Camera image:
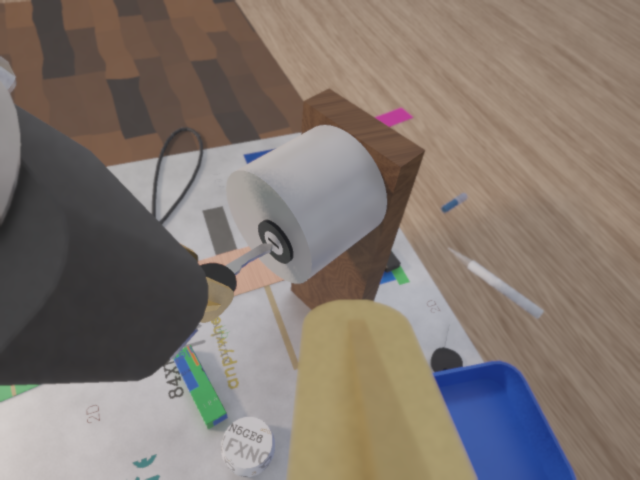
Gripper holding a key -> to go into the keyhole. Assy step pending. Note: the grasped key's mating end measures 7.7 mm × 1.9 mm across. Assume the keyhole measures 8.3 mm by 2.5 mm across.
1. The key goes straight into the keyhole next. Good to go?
No. Swing the key's rear end 3° down in the image and 4° farther from the camera, pivoting on its leading end. Roll it 11° clockwise, as seen from its rear end. Shift the key 3.1 mm closer to the camera. Then slide it straight in.
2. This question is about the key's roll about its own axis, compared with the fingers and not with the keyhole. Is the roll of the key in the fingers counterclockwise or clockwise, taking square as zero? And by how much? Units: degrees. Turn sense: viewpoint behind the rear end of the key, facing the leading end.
Can't tell exactly from this view: probably between 10° clockwise and 21° counterclockwise. I'd look again from closer, or from another side.
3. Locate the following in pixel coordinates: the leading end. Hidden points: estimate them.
(271, 246)
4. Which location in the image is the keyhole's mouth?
(273, 243)
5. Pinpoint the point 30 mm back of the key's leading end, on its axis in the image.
(223, 274)
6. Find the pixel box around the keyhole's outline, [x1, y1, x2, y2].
[268, 236, 279, 249]
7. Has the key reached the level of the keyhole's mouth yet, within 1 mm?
yes
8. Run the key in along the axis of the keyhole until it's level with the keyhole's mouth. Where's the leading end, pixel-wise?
(272, 245)
